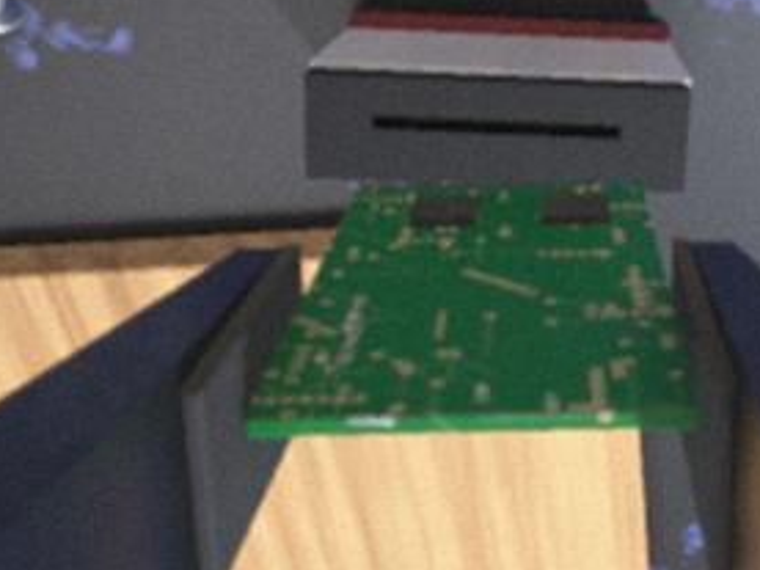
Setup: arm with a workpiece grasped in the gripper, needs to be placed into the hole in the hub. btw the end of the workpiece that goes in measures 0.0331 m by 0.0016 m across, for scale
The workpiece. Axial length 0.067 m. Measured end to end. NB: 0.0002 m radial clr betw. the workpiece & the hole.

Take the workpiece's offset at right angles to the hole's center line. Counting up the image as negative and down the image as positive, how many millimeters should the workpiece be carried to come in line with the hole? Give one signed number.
-2 mm
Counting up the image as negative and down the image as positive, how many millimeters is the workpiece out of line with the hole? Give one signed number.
+2 mm
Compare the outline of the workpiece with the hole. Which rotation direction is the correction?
Clockwise
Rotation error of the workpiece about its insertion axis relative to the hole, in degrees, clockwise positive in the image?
-3
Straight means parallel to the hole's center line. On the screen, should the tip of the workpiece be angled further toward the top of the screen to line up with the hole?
No
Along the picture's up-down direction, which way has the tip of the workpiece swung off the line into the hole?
Upward
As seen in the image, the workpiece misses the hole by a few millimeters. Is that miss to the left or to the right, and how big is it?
To the right, 1 mm
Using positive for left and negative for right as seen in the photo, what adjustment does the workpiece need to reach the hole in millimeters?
+1 mm
